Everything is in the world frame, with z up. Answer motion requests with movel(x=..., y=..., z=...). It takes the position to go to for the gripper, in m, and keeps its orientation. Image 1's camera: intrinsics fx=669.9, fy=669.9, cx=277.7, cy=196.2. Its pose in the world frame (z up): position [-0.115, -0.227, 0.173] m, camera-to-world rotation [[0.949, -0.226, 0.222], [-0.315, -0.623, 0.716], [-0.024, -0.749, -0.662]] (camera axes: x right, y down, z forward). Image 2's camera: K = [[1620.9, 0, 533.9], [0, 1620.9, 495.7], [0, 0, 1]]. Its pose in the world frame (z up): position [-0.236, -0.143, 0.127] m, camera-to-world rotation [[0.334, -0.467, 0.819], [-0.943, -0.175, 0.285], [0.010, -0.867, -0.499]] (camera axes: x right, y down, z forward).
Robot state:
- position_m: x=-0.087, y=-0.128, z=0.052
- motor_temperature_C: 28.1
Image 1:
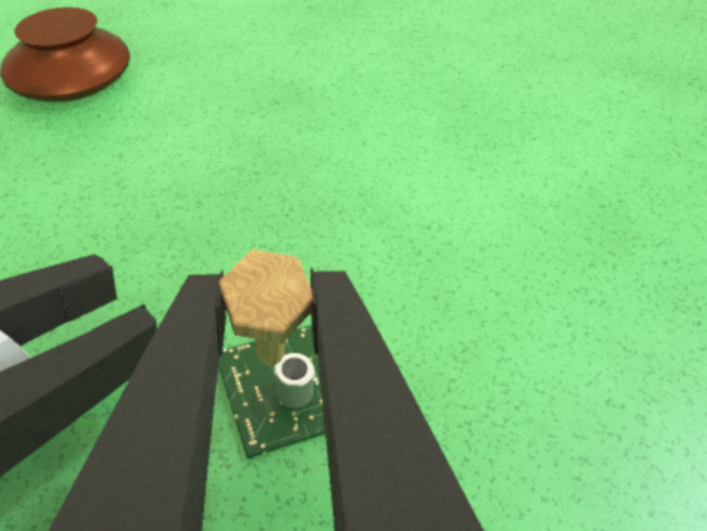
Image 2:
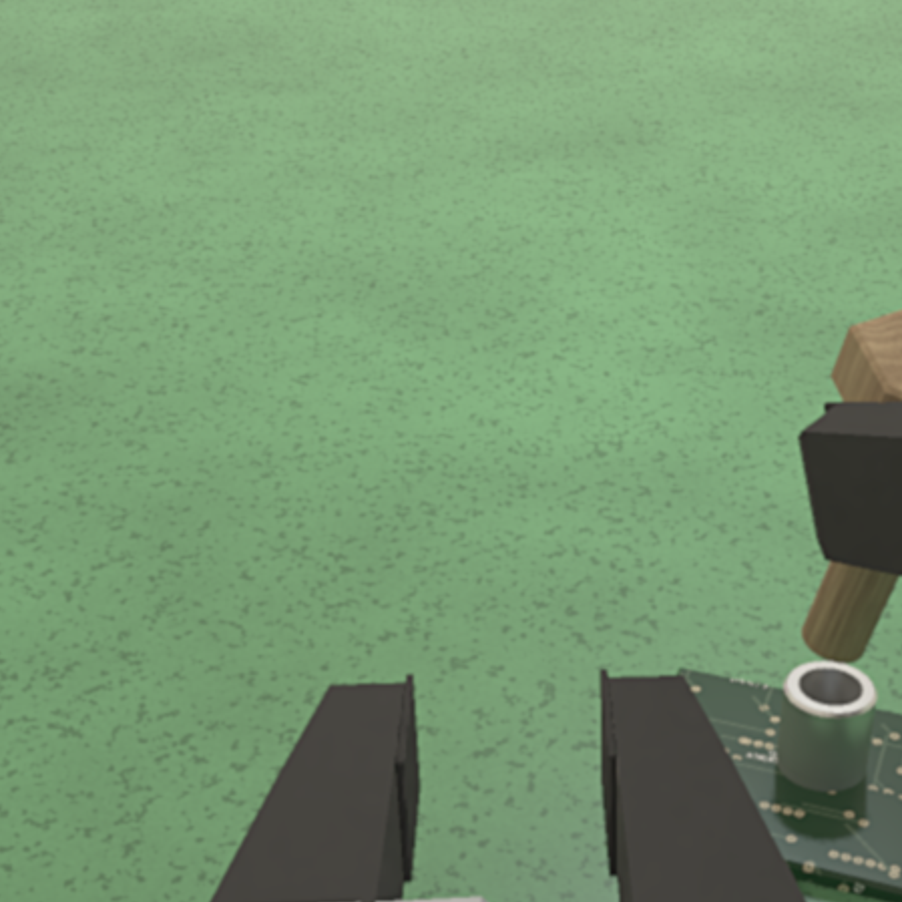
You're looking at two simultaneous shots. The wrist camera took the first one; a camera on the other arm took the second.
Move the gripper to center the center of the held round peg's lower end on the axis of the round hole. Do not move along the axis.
movel(x=-0.080, y=-0.128, z=0.052)
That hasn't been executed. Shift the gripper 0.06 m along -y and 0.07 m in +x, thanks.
movel(x=-0.017, y=-0.188, z=0.052)
